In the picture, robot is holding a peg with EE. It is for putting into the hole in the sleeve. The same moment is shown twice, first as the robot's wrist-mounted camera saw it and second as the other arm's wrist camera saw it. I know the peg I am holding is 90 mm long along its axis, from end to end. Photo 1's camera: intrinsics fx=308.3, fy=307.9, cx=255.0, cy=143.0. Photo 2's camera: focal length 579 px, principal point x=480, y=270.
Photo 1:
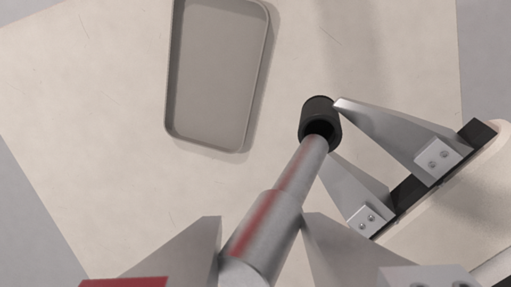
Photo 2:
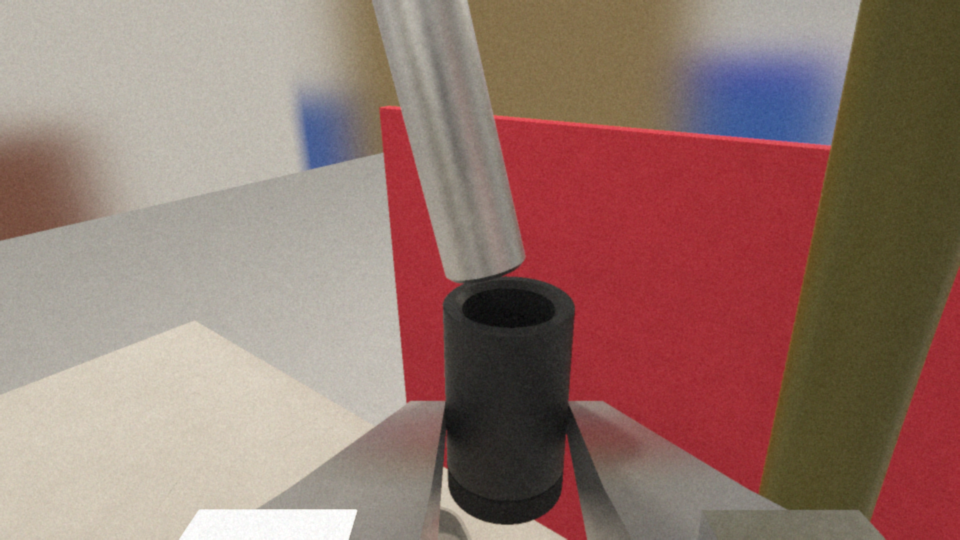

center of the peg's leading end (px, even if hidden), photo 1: x=315, y=145
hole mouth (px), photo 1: x=319, y=135
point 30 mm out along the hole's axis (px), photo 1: x=319, y=158
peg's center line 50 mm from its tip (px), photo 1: x=283, y=202
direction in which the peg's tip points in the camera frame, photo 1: [0.41, -0.46, 0.78]
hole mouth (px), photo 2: x=508, y=301
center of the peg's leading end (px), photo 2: x=486, y=270
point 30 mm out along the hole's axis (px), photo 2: x=512, y=139
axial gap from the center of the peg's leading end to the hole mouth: 6.5 mm
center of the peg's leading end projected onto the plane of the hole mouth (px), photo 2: x=486, y=303
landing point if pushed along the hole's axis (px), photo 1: x=315, y=140
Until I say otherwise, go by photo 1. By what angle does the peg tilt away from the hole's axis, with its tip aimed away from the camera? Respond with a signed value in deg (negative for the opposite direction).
-6
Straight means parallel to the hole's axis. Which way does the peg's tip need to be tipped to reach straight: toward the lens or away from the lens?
Away from the lens, by 6°.
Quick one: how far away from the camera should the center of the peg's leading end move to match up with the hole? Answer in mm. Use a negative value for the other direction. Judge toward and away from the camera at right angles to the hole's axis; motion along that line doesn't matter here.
-3.5
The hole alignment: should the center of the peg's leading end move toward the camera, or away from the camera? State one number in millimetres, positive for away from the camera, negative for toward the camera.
-3.5
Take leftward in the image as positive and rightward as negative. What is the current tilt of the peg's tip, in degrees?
-14°
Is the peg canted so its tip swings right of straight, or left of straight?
Right
